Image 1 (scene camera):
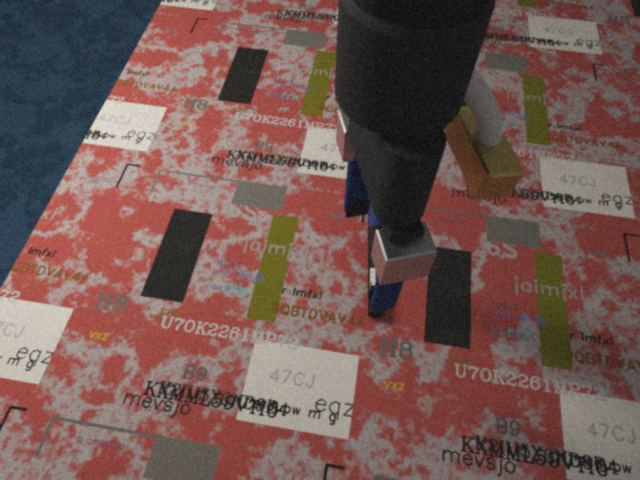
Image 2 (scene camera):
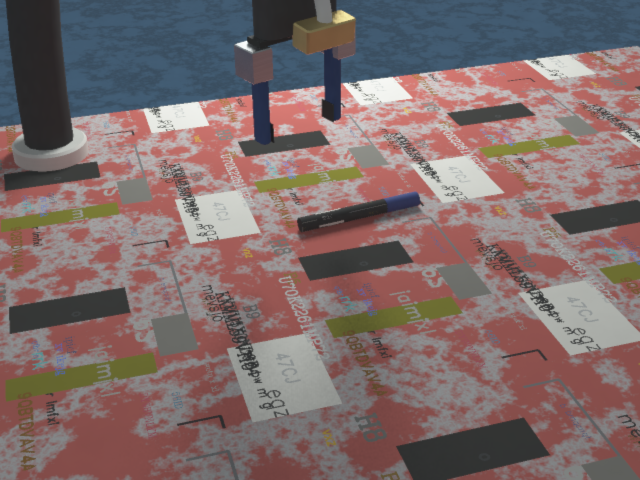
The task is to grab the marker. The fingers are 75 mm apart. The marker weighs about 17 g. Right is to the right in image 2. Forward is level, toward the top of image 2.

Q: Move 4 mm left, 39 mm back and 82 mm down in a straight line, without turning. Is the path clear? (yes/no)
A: yes
